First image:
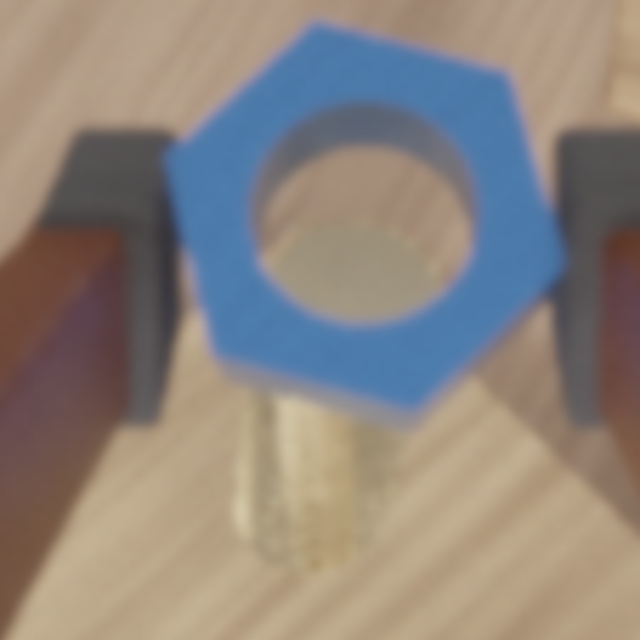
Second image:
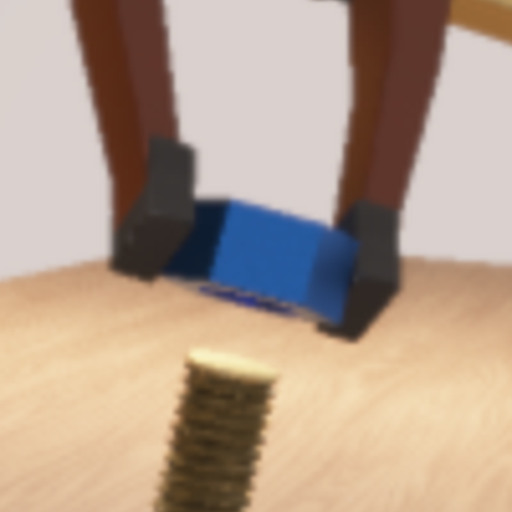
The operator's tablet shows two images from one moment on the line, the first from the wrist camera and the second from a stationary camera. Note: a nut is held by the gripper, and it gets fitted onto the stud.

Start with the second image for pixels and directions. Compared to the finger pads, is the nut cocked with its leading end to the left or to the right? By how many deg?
0°
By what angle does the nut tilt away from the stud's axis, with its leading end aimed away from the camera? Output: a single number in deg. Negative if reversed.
-14
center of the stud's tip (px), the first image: [353, 302]
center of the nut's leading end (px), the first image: [366, 248]
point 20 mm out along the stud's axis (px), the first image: [378, 194]
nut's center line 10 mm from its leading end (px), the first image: [364, 220]
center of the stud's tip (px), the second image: [234, 364]
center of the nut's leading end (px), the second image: [249, 301]
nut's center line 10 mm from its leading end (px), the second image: [264, 240]
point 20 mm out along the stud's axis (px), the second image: [262, 242]
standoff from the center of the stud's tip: 10.3 mm
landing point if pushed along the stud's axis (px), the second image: [234, 364]
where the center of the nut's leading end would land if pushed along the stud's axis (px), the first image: [354, 301]
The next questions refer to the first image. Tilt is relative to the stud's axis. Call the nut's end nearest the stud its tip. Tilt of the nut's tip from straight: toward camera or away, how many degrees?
Away, 14°
